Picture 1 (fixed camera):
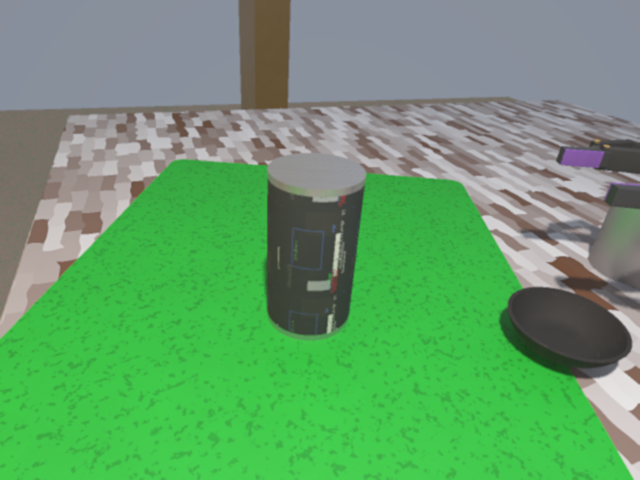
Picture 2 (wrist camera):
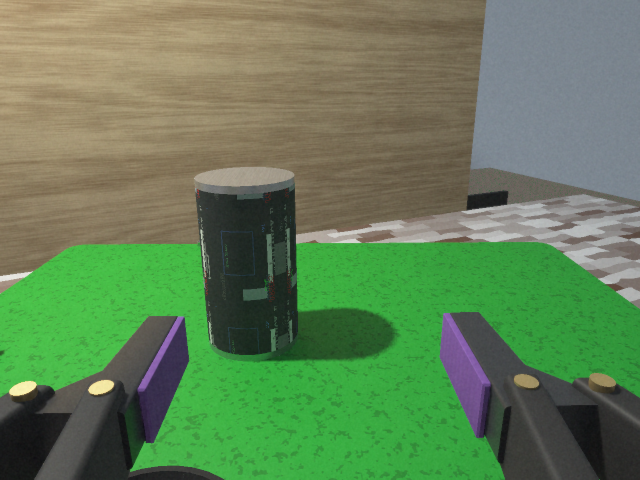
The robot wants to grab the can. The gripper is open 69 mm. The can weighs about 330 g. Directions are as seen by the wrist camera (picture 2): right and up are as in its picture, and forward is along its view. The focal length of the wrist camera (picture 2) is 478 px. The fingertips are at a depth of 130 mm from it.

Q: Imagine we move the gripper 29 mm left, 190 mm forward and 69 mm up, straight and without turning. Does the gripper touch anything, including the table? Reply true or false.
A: true

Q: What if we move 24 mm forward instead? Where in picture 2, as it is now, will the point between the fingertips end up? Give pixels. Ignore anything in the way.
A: [315, 321]

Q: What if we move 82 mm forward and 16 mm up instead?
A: [316, 263]

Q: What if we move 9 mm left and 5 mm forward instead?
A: [282, 333]

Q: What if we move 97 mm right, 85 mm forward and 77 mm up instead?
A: [533, 127]
